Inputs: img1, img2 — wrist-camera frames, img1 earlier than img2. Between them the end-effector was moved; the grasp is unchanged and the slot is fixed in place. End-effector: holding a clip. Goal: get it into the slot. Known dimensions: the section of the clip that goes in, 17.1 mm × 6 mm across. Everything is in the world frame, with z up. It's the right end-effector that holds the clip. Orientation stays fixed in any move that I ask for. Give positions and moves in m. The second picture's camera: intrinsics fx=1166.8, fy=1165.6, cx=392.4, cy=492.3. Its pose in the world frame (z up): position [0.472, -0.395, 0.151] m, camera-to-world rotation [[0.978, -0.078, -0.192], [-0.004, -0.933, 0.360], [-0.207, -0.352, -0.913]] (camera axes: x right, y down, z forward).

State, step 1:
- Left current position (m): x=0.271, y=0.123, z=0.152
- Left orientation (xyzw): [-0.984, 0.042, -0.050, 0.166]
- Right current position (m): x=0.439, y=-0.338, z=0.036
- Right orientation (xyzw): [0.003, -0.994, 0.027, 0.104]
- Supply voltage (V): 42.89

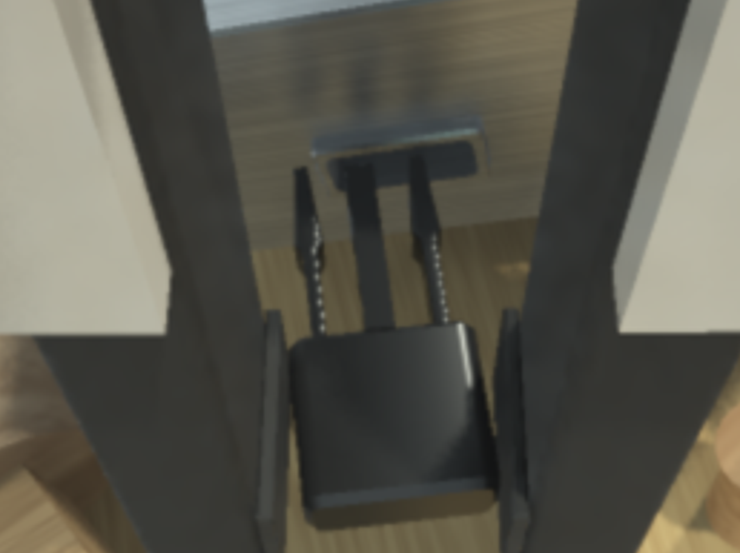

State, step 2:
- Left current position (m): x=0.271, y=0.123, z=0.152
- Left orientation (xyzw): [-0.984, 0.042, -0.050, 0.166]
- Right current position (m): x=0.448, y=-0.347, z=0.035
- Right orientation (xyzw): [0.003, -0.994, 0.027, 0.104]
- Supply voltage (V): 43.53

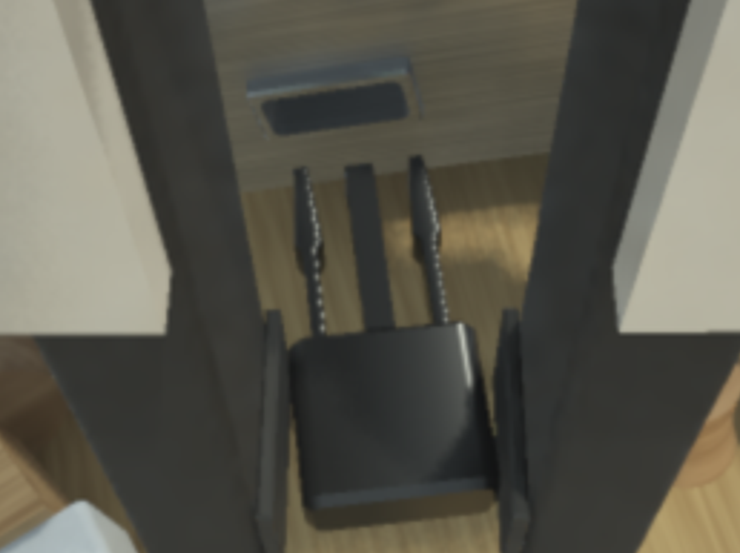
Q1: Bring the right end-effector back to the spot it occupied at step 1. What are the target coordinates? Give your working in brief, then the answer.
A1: Now at x=0.448, y=-0.347, z=0.035
Move by x=-0.009, y=0.009, z=0.001
x: 0.448 - 0.009 = 0.439
y: -0.347 + 0.009 = -0.338
z: 0.035 + 0.001 = 0.036
Answer: x=0.439, y=-0.338, z=0.036
